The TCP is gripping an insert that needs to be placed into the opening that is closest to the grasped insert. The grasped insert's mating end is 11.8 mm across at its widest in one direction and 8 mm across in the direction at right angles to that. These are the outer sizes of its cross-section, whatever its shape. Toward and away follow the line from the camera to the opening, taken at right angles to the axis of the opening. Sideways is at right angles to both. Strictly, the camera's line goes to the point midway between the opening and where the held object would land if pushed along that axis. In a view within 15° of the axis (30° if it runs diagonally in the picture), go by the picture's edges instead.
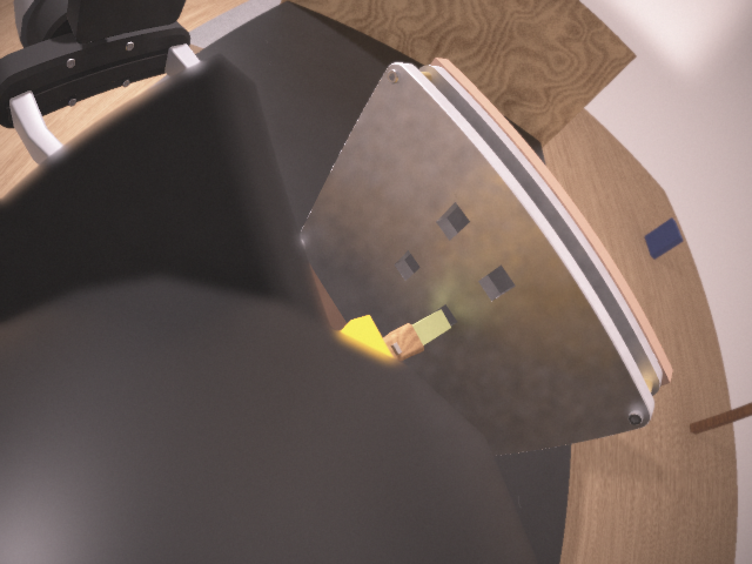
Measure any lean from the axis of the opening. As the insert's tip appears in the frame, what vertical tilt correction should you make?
Tip tilted up
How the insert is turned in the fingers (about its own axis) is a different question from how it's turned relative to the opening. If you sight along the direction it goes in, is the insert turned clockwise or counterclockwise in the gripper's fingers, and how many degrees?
Counterclockwise, 24 degrees
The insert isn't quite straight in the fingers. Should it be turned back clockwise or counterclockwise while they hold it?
It should be turned back clockwise, 24 degrees.
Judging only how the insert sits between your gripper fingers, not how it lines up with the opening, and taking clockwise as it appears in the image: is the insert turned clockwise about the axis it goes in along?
No
